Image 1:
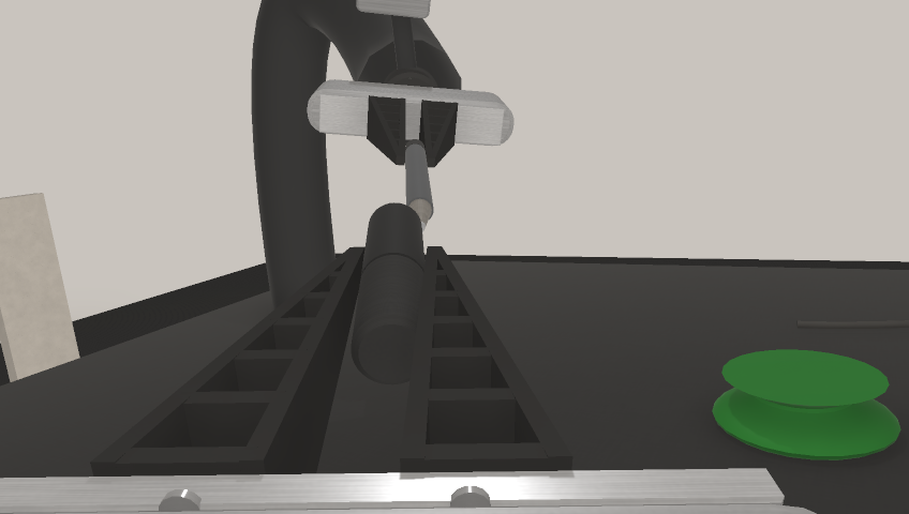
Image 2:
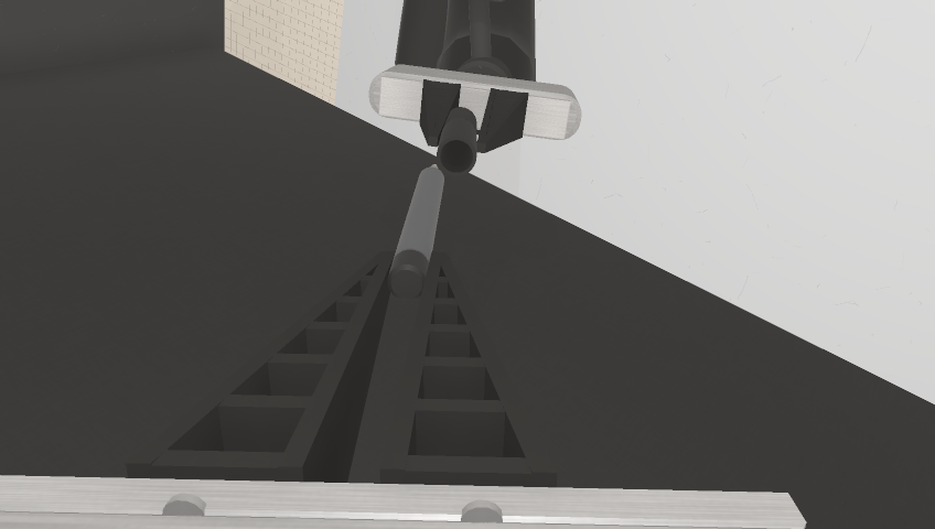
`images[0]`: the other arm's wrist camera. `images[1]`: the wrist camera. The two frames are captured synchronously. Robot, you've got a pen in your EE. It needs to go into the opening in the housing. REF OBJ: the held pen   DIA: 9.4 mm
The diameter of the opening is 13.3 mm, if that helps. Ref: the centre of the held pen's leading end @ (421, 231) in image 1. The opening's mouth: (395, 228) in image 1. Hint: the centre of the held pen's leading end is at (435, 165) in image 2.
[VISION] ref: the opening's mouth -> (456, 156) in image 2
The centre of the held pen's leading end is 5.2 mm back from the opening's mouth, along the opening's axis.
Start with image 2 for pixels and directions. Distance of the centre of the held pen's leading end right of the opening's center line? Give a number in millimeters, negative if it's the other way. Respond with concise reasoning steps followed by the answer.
Leading end at (435, 165), opening at (456, 156)
Gap along the axis ≈ 5.2 mm
Pushed straight in, it lands at (435, 162)
Its miss has a component of 20.8 px left
Scale that way ≈ 2.48 px/mm
Offset = 20.8 / 2.48 = 8.4 mm
Answer: -8.4
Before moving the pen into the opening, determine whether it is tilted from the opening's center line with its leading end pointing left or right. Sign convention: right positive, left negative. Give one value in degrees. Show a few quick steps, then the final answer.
Leading end at (435, 165)
50 mm back along its center line: (426, 201)
If it were straight, that would be at (426, 201)
The difference has a component of 0.0 px right
At about 3.04 px/mm, that's 0.0 / 3.04 = 0.0 mm
Its tail end leans asin(0.0 / 50) = 0° that way
Answer: 0
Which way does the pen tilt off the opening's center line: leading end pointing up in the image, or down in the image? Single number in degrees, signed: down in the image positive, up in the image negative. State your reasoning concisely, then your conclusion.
Leading end at (435, 165)
50 mm back along its center line: (426, 201)
If it were straight, that would be at (426, 201)
The difference has a component of 0.0 px down in the image
At about 2.93 px/mm, that's 0.0 / 2.93 = 0.0 mm
Its tail end leans asin(0.0 / 50) = 0° that way
Answer: 0
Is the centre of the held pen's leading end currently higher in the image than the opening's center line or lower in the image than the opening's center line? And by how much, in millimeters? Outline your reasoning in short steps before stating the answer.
Leading end at (435, 165), opening at (456, 156)
Gap along the axis ≈ 5.2 mm
Pushed straight in, it lands at (435, 162)
Its miss has a component of 5.6 px down in the image
Scale that way ≈ 2.45 px/mm
Offset = 5.6 / 2.45 = 2.3 mm
Answer: 2.3 mm lower
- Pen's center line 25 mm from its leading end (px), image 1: (419, 207)
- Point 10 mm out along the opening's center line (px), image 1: (395, 217)
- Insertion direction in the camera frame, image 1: [0.07, 0.37, -0.93]
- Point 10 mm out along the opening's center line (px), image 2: (455, 162)
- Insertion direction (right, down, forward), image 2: [0.01, -0.37, 0.93]
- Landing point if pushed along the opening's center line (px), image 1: (422, 237)
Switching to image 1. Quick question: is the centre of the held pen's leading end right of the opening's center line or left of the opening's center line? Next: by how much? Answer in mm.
8.1 mm right
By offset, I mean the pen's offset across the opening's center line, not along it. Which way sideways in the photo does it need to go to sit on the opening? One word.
left
